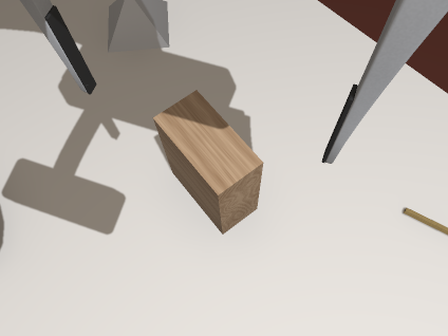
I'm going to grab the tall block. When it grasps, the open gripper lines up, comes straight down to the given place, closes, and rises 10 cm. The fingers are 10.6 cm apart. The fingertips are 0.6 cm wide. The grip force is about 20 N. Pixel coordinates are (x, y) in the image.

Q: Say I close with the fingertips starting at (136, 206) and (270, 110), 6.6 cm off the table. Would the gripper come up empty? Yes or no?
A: No
